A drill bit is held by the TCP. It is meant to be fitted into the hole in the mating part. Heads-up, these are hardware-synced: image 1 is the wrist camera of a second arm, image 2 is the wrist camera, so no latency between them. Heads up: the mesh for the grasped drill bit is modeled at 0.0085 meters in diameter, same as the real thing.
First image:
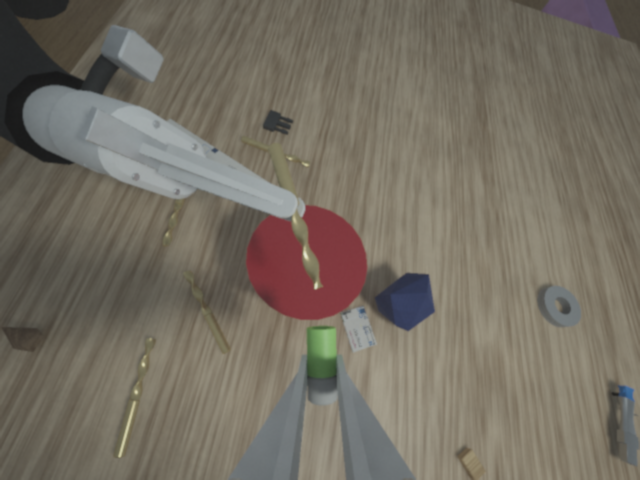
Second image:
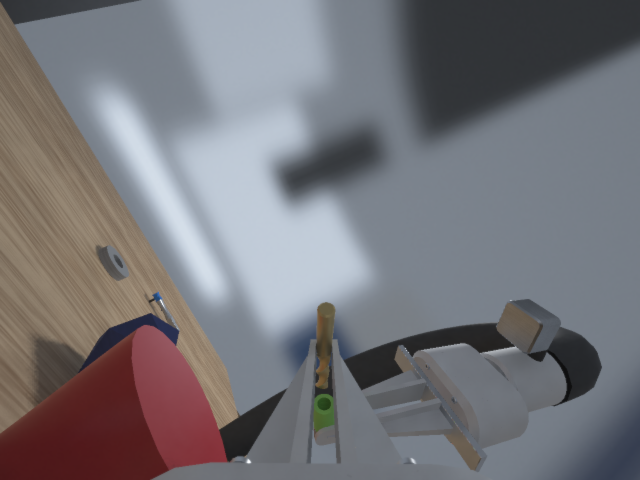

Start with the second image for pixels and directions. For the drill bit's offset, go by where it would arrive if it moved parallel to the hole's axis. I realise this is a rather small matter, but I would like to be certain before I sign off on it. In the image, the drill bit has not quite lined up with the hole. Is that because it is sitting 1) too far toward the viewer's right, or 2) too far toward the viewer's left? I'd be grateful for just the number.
2
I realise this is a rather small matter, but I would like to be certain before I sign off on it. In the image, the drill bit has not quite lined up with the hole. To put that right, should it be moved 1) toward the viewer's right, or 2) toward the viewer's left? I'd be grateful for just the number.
1
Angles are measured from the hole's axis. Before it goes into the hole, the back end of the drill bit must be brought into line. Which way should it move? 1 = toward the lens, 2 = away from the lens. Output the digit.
2
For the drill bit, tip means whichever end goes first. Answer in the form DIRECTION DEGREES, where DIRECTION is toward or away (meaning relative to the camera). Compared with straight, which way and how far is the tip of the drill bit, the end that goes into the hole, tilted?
away 17
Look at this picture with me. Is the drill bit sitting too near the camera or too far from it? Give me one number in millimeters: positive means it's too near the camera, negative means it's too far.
+1.7 mm
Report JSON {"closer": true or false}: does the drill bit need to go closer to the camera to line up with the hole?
{"closer": false}
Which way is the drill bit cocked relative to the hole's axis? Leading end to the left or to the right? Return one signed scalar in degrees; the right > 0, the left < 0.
-2
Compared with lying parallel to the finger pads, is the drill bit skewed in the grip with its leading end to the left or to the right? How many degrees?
2° left
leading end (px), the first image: (318, 287)
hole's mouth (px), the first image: (321, 327)
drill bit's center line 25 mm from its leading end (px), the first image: (305, 245)
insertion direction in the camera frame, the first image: [0.02, 0.99, -0.12]
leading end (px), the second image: (321, 385)
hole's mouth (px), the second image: (324, 403)
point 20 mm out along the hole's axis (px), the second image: (324, 384)
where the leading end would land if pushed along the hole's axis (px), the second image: (321, 406)
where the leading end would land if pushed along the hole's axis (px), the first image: (319, 327)
